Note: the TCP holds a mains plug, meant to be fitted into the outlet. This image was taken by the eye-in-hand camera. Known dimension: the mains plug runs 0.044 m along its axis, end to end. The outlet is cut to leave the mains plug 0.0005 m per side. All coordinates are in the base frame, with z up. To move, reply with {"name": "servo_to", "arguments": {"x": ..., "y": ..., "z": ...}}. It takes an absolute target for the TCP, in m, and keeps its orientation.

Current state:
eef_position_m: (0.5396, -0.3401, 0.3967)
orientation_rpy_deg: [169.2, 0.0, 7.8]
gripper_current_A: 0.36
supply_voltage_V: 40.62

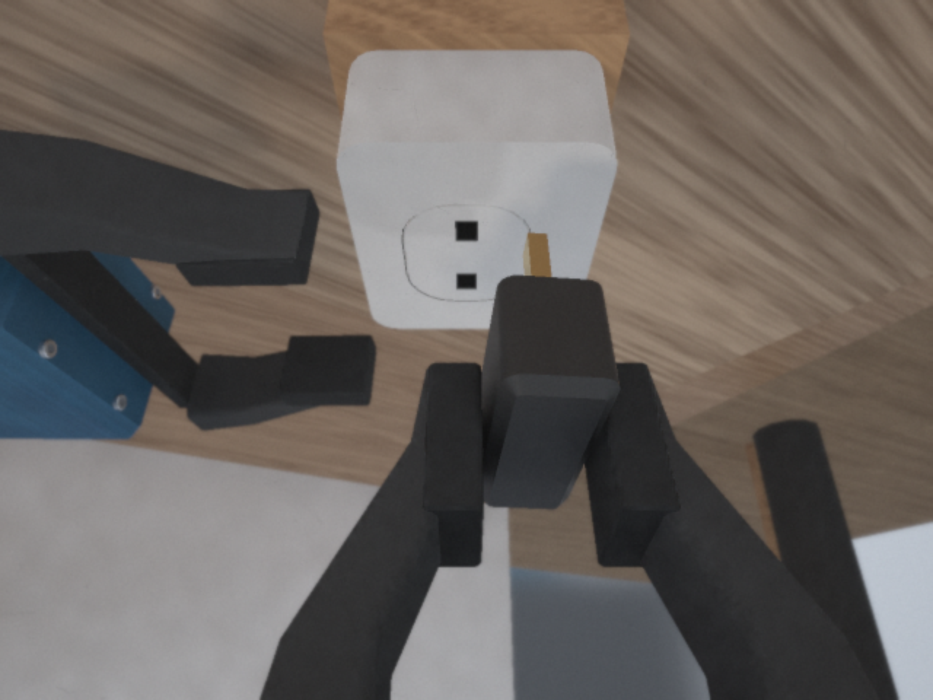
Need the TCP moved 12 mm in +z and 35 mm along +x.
{"name": "servo_to", "arguments": {"x": 0.5746, "y": -0.3401, "z": 0.4087}}
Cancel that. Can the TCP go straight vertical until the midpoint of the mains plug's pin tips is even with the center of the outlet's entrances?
{"name": "servo_to", "arguments": {"x": 0.5396, "y": -0.3401, "z": 0.3717}}
